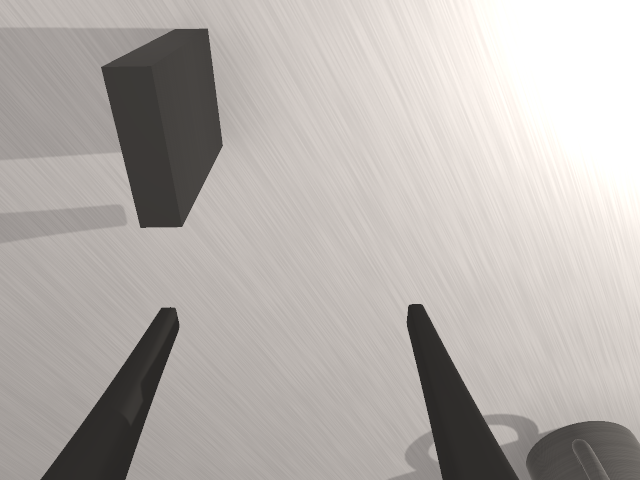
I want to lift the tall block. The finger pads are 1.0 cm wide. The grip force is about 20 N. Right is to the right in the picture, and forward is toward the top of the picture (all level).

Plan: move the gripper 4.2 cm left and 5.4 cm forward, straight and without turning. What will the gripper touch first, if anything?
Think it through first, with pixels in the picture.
Path of the gripper's tip: (292, 315) to (133, 162)
Height above the table: 9.8 cm to 9.8 cm
Nothing is in the way.
Answer: Nothing

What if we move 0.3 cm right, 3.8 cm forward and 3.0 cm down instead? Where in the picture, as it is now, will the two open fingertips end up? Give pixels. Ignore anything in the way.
(189, 174) and (411, 171)
